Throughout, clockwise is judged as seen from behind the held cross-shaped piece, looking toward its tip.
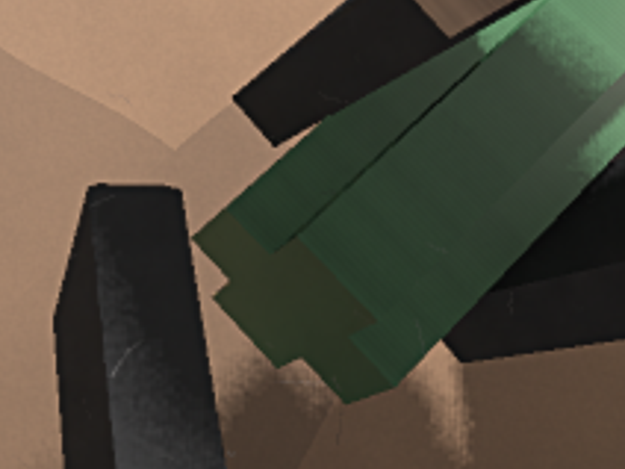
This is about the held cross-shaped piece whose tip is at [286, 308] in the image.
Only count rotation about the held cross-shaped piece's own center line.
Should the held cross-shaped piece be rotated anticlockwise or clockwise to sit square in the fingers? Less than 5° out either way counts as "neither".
anticlockwise
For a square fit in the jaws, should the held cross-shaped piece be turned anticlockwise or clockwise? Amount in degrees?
anticlockwise, 7°
